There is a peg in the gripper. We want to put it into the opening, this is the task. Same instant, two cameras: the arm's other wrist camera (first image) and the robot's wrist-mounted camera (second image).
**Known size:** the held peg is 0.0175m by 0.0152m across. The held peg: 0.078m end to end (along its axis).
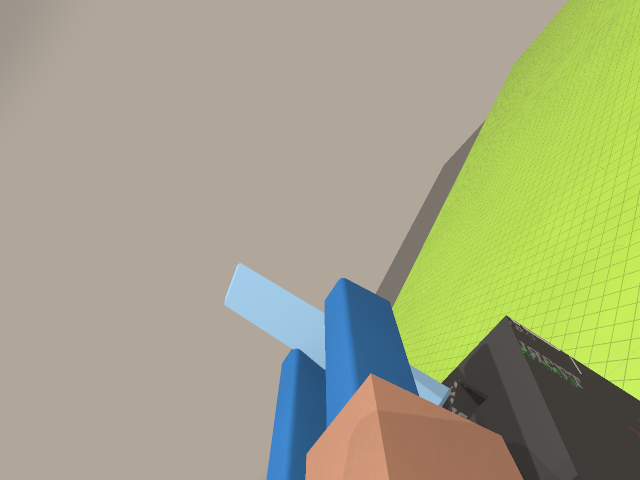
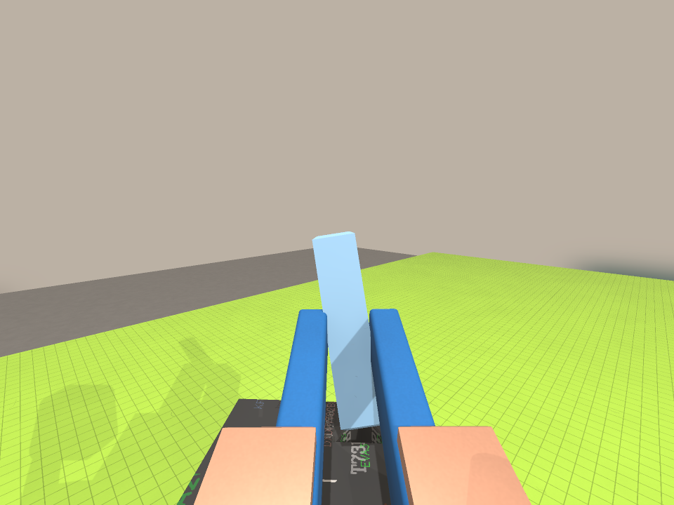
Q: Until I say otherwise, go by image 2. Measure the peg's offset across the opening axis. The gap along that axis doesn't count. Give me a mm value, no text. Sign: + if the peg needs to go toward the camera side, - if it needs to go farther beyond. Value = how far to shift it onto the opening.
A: -5.8
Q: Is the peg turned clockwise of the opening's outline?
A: No.
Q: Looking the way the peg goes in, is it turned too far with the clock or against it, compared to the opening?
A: Against it
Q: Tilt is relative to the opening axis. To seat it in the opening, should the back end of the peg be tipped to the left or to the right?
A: right
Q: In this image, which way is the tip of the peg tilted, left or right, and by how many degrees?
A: Right, 9 degrees
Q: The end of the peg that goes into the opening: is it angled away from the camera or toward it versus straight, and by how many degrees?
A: Toward the camera, 11°
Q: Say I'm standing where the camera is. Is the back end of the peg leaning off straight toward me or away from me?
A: Away
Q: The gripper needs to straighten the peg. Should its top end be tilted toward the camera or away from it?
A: toward
